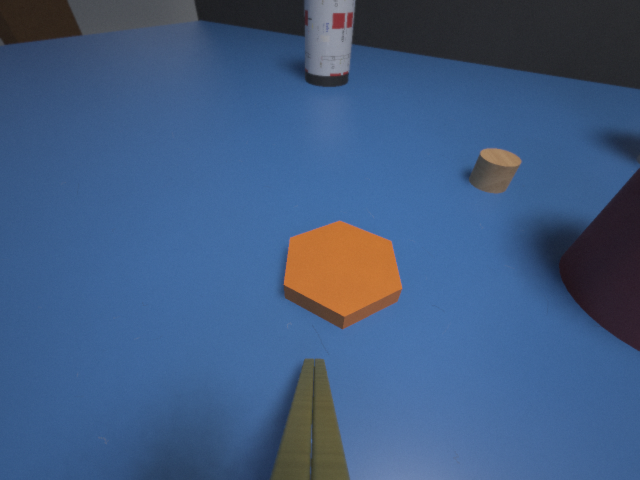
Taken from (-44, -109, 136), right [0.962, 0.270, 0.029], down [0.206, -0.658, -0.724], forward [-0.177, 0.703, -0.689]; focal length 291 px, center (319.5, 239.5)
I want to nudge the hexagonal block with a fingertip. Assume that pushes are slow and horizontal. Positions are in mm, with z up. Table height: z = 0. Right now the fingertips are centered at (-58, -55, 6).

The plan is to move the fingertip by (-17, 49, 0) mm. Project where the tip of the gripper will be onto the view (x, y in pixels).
(309, 273)

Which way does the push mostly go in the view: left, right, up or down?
up

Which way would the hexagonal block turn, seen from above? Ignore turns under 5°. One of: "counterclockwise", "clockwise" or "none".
clockwise
